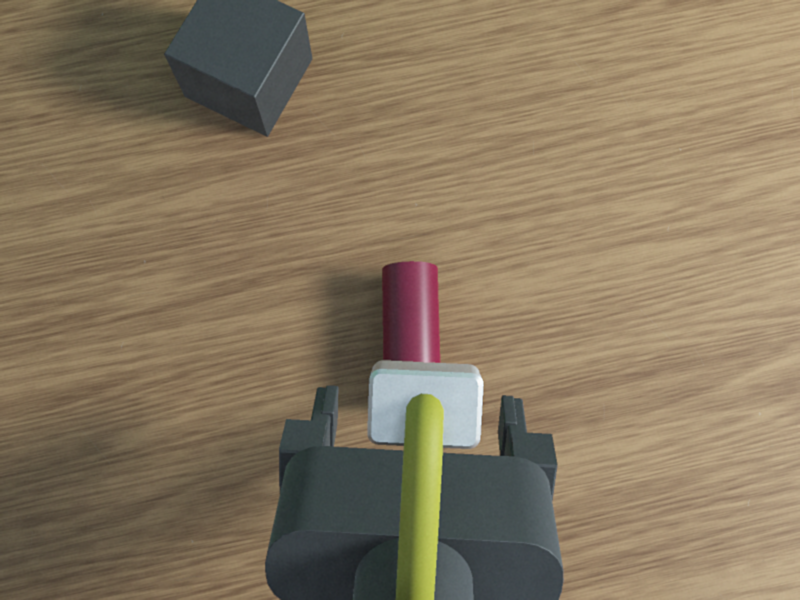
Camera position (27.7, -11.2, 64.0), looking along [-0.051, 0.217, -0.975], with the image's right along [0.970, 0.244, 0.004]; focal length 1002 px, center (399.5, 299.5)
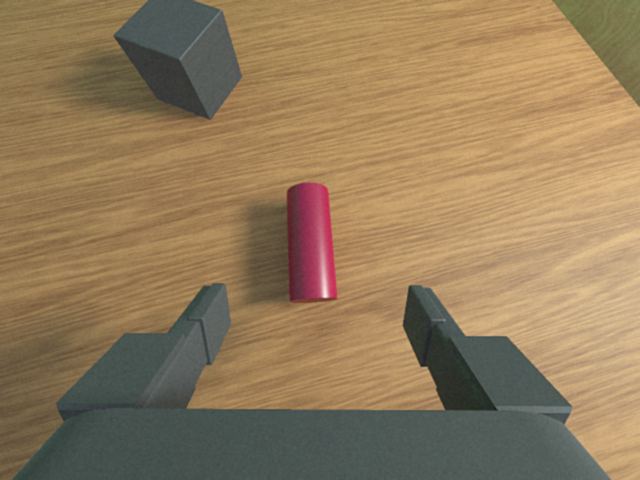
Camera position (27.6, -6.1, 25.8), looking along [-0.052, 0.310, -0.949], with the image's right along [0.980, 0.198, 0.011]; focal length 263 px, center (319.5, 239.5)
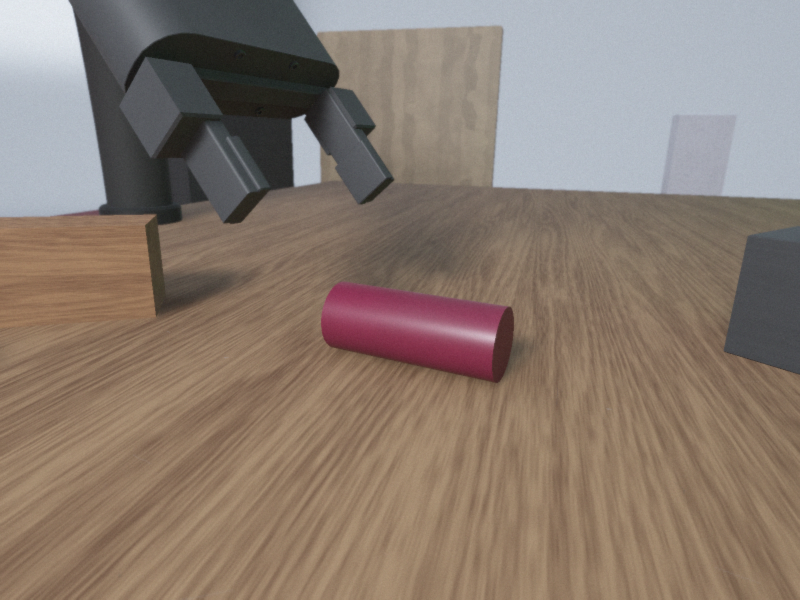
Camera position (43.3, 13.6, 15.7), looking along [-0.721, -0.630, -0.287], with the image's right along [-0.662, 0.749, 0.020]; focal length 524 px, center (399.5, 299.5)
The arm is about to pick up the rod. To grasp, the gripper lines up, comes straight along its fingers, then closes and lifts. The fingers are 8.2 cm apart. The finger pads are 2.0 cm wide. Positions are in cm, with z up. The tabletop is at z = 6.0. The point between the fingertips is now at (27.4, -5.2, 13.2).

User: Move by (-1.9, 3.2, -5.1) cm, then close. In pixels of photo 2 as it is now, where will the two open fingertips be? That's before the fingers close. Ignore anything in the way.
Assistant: (239, 258) and (358, 259)

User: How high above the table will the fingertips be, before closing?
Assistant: 2.1 cm

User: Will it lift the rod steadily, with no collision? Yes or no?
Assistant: Yes

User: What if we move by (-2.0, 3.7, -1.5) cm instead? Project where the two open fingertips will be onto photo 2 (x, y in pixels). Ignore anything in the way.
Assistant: (222, 233) and (367, 235)
